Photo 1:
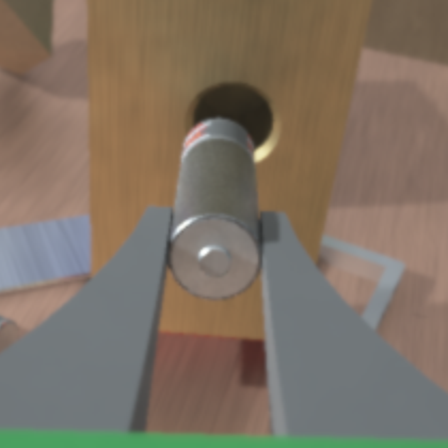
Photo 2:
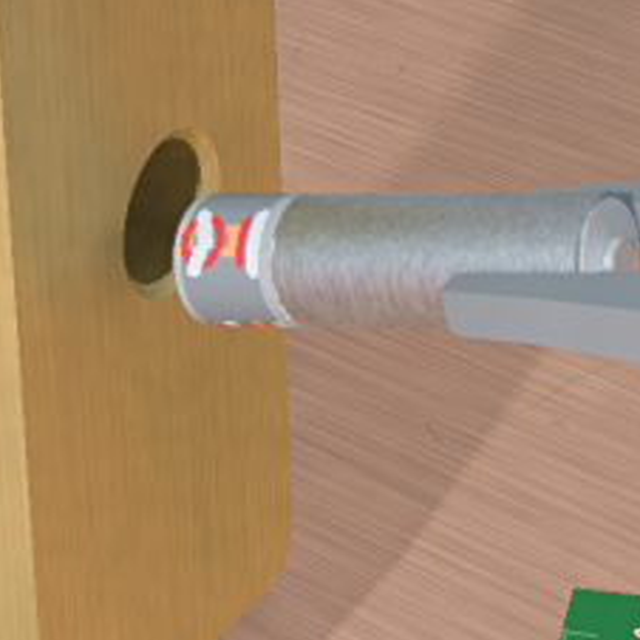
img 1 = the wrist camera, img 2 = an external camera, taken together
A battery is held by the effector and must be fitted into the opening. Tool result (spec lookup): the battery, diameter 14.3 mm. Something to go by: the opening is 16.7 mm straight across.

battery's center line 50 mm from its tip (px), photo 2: (612, 261)
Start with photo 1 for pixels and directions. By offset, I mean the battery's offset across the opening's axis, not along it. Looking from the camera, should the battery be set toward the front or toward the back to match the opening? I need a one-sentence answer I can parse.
It should be set toward the front.
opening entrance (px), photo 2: (172, 213)
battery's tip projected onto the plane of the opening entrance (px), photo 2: (161, 246)
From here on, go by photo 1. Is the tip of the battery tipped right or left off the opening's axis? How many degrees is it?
left, 1°
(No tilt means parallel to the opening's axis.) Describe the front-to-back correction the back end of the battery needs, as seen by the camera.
Leaning away from the camera
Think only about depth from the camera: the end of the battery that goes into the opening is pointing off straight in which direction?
Away from the camera
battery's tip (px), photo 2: (210, 258)
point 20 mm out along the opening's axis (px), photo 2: (328, 253)
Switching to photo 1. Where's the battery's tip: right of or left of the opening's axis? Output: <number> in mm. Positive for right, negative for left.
-2.6
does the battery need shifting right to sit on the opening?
yes
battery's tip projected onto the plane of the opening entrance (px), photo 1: (219, 136)
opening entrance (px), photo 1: (233, 125)
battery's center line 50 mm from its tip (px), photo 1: (214, 259)
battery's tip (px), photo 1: (218, 153)
